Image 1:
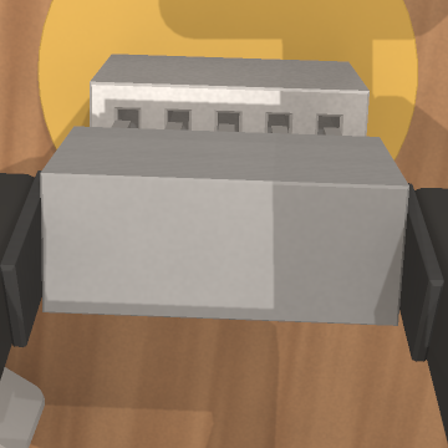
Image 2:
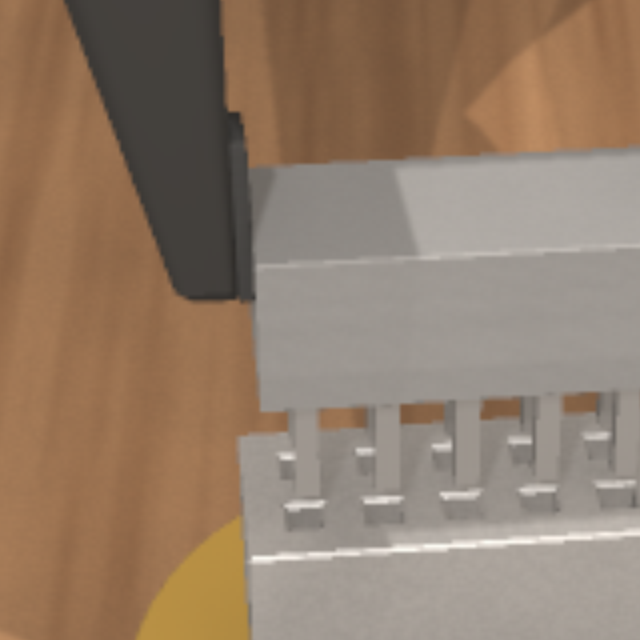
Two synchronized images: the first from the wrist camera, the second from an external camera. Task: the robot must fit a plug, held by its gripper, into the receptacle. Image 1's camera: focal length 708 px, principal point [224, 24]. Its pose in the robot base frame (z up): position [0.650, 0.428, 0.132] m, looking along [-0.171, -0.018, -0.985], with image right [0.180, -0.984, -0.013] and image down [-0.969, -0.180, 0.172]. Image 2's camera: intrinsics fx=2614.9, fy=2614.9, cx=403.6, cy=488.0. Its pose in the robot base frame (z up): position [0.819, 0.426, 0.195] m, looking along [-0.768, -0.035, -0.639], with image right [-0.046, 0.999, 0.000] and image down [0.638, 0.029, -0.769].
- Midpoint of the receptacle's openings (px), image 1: [227, 148]
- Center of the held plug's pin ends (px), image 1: [225, 156]
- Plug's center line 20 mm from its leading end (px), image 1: [223, 212]
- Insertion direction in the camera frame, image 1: [0.01, -0.17, 0.99]
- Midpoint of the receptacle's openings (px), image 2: [458, 480]
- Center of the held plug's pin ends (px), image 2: [460, 453]
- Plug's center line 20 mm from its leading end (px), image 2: [464, 292]
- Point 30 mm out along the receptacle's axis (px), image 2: [462, 237]
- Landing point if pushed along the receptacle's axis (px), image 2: [460, 479]
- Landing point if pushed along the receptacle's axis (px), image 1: [226, 148]

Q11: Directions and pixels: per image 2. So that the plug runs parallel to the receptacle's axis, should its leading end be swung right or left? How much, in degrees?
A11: 0°

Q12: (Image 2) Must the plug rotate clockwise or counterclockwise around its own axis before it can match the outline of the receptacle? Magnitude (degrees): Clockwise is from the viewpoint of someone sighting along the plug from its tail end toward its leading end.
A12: 0°

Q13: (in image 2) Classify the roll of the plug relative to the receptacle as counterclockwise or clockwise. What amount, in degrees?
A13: 0°

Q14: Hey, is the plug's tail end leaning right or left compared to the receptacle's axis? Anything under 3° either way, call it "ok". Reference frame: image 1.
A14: ok
